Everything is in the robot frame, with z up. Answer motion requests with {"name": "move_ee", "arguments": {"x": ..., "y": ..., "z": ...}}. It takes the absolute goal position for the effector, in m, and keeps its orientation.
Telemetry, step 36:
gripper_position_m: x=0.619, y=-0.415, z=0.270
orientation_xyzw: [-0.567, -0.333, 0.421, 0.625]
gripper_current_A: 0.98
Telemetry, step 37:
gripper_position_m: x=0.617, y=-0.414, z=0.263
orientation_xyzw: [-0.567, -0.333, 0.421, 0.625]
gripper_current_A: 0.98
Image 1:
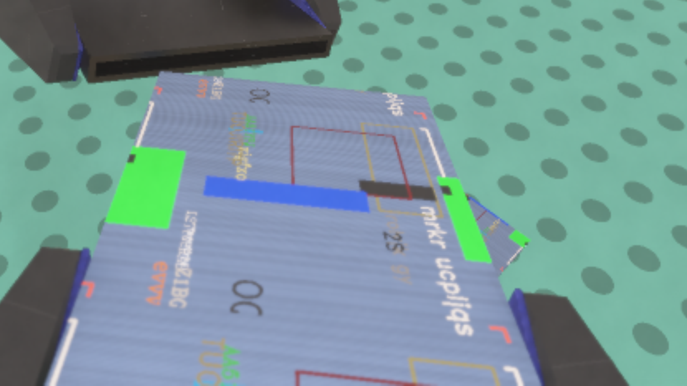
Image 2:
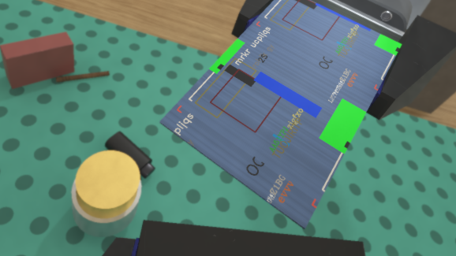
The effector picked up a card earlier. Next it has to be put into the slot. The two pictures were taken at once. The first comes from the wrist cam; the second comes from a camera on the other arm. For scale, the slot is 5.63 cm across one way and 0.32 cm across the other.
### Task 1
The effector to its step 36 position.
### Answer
{"name": "move_ee", "arguments": {"x": 0.619, "y": -0.415, "z": 0.270}}
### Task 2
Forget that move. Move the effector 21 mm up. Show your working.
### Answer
Now at x=0.617, y=-0.414, z=0.263
Move by x=0.000, y=0.000, z=0.021
x: 0.617 + 0.000 = 0.617
y: -0.414 + 0.000 = -0.414
z: 0.263 + 0.021 = 0.284
Answer: {"name": "move_ee", "arguments": {"x": 0.617, "y": -0.414, "z": 0.284}}
